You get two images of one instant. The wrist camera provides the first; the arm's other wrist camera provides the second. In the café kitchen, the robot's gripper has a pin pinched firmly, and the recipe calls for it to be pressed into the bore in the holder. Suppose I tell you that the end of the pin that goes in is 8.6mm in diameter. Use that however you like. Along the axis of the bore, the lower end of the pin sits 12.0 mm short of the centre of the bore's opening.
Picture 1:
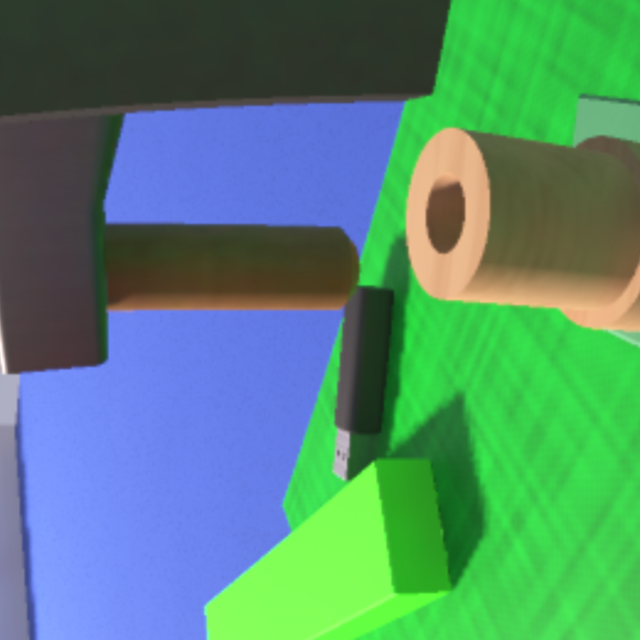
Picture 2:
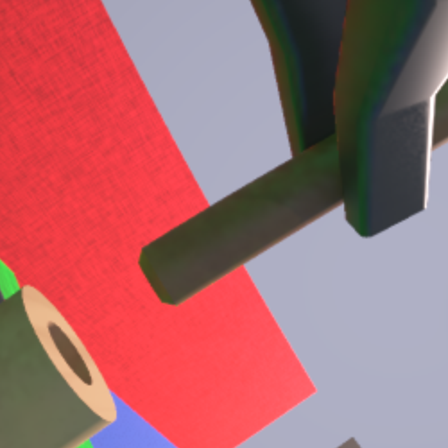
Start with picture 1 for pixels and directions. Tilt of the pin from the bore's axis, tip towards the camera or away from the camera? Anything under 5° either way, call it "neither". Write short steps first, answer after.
If it were straight, the pin would be seen about 66° from end-on
It's seen about 68° from end-on
Its back end leans 68 - 66 = 2° away from the camera, so its tip points towards the camera
Answer: neither

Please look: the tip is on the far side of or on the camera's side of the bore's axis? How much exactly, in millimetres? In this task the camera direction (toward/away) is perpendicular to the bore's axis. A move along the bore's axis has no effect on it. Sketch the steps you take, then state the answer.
Picture 1: tip at (349,268), bore at (445,213)
Picture 2: tip at (149,283), bore at (70,353)
Let g be the gap along the axis, d the offset away from picture 1's camera, and s the offset downward in picture 1
s ≈ 6.7 mm
In picture 1 it looks 9.3 mm out along the axis: 0.87 g + 0.48 d - 0.02 s = 9.3
In picture 2 it looks -1.5 mm across the axis (down is positive): 1.0 d + 0.1 s = -1.5
Solving: g = 12.0 mm, d = -2.2 mm
Answer: 2.2 mm to the camera's side

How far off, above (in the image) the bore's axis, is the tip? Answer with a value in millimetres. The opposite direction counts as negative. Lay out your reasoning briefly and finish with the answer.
Tip at (349,268), bore at (445,213)
Gap along the axis ≈ 12.0 mm
Pushed straight in, it lands at (450,275)
Its miss has a component of 61.8 px down in the image
Scale that way ≈ 9.25 px/mm
Offset = 61.8 / 9.25 = 6.7 mm
Answer: -6.7

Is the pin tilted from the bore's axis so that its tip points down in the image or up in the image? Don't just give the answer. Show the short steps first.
Tip at (349,268)
20 mm back along its center line: (157,266)
If it were straight, that would be at (159,258)
The difference has a component of 9.0 px down in the image
At about 10.24 px/mm, that's 9.0 / 10.24 = 0.9 mm
Its back end leans asin(0.9 / 20) = 3° that way, so its tip points up in the image
Answer: up

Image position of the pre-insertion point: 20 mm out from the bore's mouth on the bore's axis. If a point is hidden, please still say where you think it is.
(272,197)

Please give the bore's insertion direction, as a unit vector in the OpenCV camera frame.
[0.99, 0.00, 0.17]

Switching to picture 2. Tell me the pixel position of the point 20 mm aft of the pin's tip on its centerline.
(284,200)

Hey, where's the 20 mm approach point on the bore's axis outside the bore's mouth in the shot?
(210,257)

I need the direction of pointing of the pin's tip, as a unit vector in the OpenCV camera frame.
[-0.81, 0.53, -0.26]

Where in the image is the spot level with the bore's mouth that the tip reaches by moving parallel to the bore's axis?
(72,336)
